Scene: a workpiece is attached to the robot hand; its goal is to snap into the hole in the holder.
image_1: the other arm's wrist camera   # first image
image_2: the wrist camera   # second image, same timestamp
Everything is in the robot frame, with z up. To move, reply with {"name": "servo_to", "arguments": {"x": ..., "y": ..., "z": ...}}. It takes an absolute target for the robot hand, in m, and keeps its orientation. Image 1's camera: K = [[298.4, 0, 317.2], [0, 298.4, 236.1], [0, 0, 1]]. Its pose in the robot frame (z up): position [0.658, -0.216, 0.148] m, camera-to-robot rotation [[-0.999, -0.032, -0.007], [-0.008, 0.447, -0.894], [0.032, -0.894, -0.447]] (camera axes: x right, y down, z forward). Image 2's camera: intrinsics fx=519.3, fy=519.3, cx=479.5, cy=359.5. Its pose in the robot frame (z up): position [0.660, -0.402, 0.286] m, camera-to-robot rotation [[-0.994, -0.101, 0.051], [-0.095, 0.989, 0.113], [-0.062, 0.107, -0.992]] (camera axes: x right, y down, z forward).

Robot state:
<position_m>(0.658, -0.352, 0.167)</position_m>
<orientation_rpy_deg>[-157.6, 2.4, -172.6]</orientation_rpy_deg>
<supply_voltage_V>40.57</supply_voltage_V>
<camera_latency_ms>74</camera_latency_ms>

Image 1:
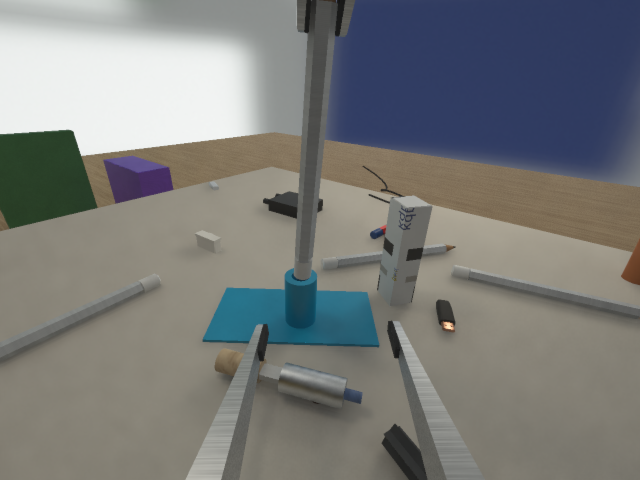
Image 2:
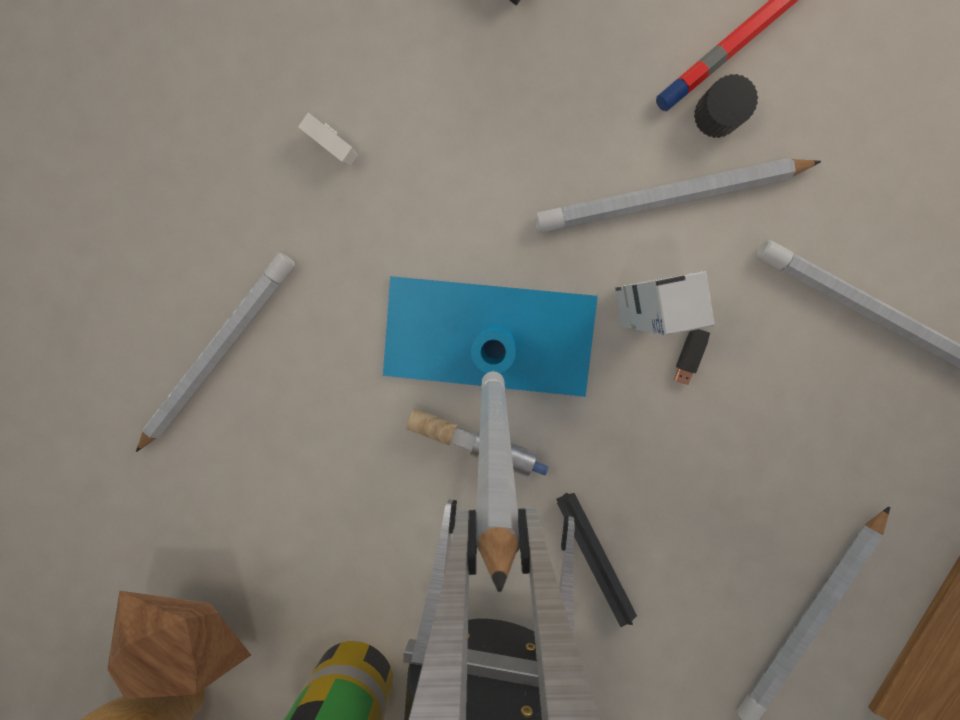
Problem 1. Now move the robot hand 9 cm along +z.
{"name": "servo_to", "arguments": {"x": 0.658, "y": -0.352, "z": 0.257}}
